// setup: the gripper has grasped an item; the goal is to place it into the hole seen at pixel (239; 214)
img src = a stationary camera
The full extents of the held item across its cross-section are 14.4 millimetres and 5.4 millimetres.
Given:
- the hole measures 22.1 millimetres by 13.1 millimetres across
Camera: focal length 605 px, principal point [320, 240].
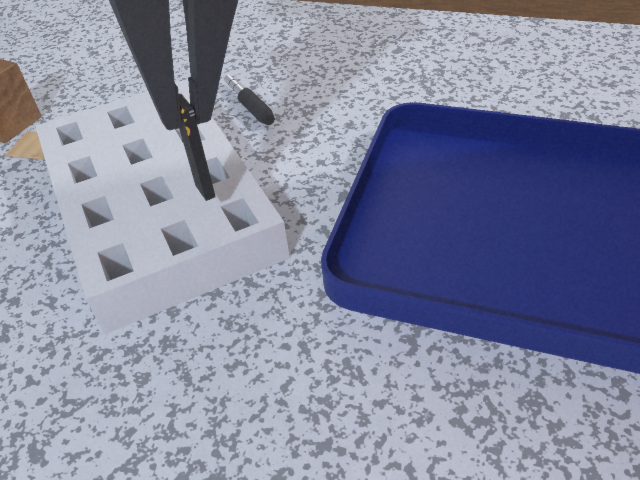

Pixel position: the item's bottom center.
[205, 192]
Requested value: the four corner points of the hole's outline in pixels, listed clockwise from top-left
[220, 206], [243, 197], [259, 222], [235, 231]
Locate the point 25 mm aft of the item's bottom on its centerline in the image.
[195, 153]
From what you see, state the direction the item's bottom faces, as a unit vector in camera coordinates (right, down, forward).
[0.07, 0.70, 0.71]
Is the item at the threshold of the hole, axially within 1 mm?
no
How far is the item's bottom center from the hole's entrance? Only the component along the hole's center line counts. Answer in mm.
12 mm
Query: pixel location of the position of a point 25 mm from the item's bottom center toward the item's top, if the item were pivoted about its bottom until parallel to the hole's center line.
[195, 153]
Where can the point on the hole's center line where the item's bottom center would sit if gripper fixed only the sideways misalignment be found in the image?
[235, 196]
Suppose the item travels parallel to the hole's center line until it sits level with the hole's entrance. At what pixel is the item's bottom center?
[210, 210]
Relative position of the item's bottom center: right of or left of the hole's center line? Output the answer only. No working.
left
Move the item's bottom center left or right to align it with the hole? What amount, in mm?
14 mm right
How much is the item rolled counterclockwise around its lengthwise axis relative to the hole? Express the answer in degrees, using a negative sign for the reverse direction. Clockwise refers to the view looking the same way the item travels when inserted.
3.2
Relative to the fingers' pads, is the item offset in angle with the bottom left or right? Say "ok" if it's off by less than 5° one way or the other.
right
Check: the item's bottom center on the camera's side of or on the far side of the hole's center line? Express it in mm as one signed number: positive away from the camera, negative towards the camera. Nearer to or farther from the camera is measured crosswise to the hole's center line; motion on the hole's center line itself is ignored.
9
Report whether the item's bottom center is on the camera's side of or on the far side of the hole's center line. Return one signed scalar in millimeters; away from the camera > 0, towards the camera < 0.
9
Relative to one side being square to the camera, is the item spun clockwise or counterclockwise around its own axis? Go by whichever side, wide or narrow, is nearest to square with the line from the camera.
counterclockwise
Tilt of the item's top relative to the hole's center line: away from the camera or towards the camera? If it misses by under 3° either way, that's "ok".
ok
